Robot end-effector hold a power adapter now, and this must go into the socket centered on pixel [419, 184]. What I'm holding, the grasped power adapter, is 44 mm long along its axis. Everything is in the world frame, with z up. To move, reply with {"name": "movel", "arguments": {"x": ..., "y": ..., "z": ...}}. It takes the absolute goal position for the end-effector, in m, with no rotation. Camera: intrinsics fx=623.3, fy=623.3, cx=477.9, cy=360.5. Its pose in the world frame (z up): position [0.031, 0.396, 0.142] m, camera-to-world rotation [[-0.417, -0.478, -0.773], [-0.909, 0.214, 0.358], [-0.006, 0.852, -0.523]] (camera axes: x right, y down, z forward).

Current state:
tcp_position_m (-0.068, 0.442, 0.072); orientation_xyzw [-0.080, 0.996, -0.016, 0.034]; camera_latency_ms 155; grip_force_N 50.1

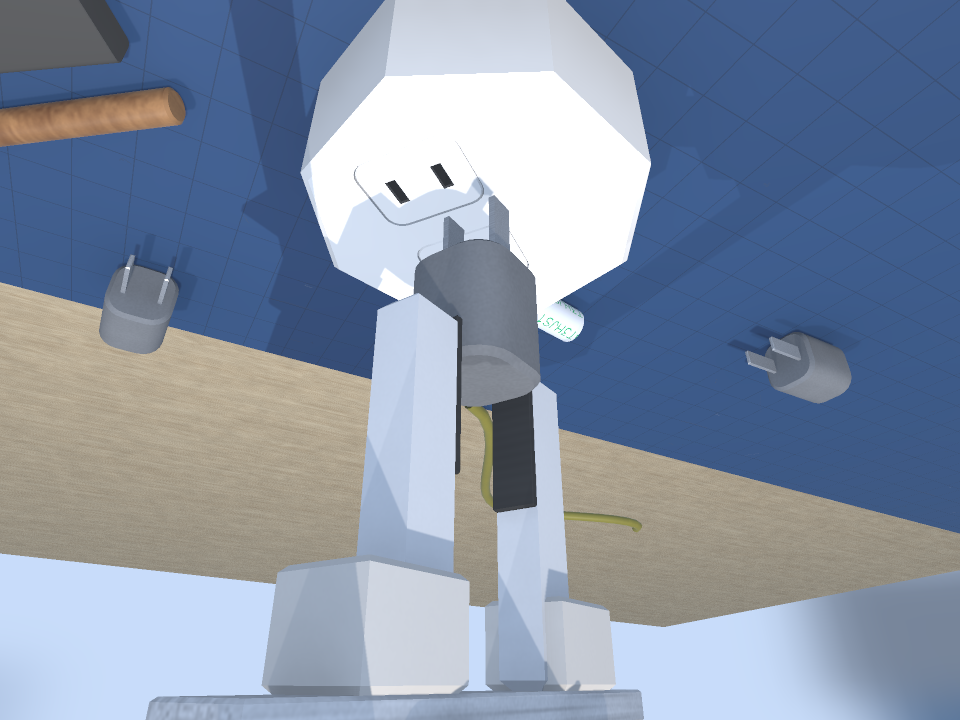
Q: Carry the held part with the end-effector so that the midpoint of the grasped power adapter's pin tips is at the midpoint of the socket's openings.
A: {"name": "movel", "arguments": {"x": -0.064, "y": 0.456, "z": 0.060}}
